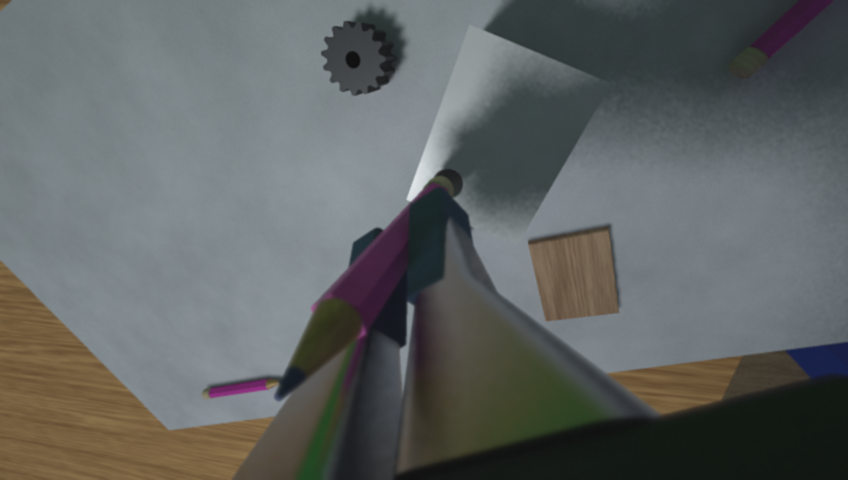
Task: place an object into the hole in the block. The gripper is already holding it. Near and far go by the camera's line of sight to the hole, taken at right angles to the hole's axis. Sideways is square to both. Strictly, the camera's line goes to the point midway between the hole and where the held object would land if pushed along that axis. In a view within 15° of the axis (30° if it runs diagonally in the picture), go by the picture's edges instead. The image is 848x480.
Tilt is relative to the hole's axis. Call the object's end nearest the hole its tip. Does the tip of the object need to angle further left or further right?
Further left

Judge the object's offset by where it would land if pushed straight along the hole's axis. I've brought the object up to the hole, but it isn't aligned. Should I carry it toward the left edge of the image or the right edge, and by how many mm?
The right edge, 1.6 mm

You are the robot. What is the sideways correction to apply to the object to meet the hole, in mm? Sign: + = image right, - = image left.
+1.6 mm

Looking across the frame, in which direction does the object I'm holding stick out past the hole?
To the left.

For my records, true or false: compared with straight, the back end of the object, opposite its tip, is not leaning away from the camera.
True

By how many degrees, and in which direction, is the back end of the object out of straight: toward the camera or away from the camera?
3°, toward the camera

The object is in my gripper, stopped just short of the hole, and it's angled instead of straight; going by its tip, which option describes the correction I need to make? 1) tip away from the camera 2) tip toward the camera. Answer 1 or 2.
2

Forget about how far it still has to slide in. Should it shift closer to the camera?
No

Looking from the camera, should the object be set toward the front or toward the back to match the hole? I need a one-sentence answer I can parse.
It should be set toward the back.

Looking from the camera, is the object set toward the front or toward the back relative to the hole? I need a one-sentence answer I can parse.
It is set toward the front.
